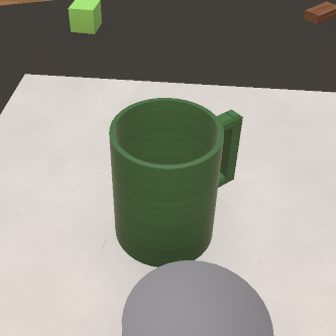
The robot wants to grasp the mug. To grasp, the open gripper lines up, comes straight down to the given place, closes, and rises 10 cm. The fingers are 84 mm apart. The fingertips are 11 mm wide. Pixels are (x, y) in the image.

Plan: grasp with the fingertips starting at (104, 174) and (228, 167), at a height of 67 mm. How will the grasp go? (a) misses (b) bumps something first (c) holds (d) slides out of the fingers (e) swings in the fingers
c
